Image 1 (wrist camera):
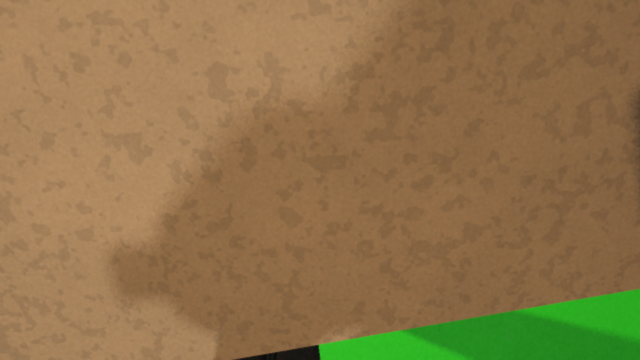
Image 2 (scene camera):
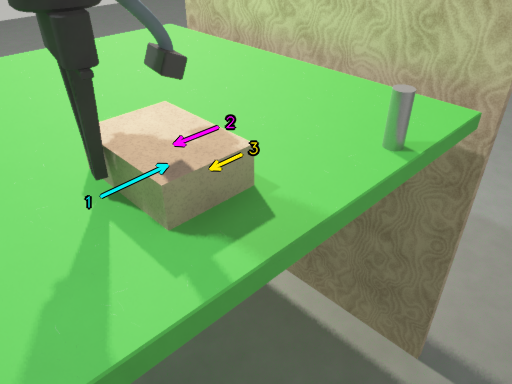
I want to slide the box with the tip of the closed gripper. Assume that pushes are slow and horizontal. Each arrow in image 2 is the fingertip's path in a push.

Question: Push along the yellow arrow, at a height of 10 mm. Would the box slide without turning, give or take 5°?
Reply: No
